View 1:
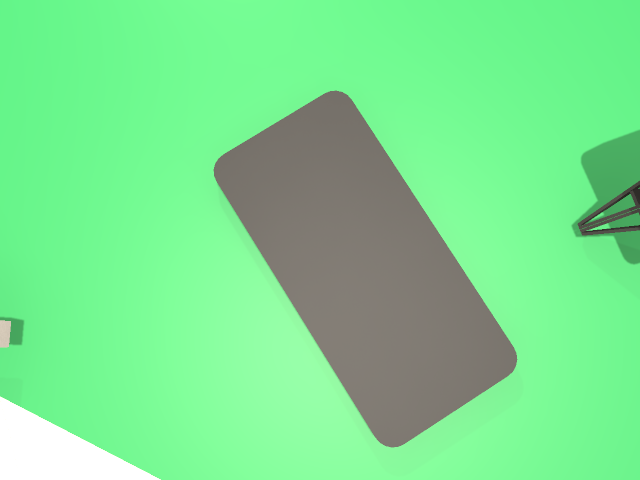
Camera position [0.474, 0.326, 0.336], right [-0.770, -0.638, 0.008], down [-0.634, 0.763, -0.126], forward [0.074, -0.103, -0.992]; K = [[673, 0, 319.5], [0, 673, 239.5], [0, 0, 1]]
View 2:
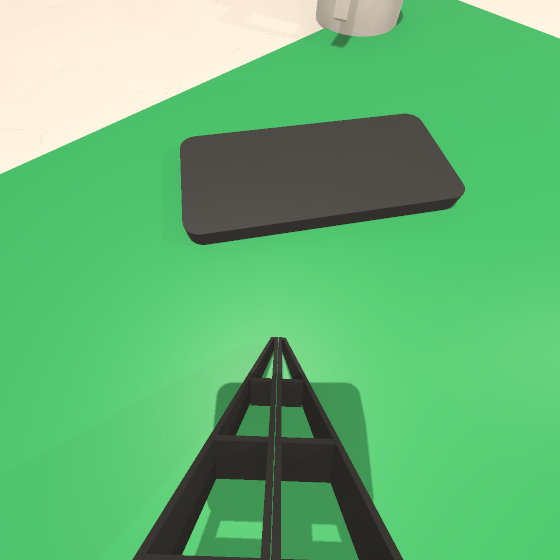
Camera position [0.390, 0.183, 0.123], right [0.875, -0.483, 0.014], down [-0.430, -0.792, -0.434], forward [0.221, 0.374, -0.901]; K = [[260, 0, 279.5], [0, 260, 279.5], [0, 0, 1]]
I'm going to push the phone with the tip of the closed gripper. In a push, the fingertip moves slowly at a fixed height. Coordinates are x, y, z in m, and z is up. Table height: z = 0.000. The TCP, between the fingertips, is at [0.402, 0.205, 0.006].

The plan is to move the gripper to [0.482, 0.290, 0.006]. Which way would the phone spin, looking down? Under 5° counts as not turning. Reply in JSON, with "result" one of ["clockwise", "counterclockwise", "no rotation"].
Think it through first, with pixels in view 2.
The push goes from [278, 343] to [322, 165].
In view 2, it goes mostly up.
The center of mass is at [316, 171].
The push's line passes through the center of mass.
Pushing up, through the center of mass, slides it with almost no turn.
Answer: {"result": "no rotation"}

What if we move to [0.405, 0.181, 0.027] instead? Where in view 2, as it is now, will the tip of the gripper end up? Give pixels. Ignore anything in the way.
[319, 388]
